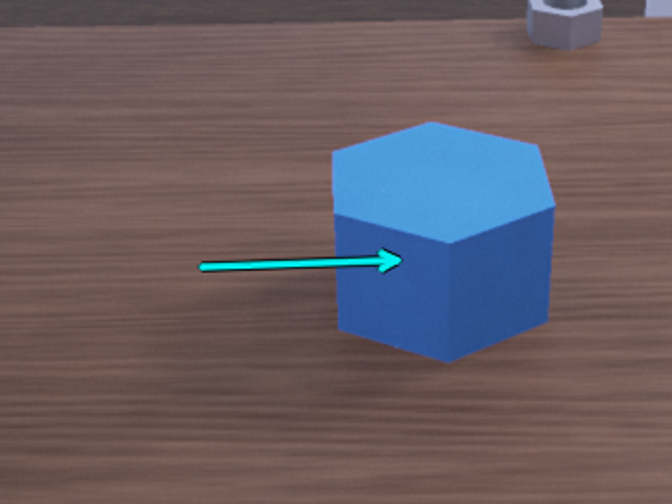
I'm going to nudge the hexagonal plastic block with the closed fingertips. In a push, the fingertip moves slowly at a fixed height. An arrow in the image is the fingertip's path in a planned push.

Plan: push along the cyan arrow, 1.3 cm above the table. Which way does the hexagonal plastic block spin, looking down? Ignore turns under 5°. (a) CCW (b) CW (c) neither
c
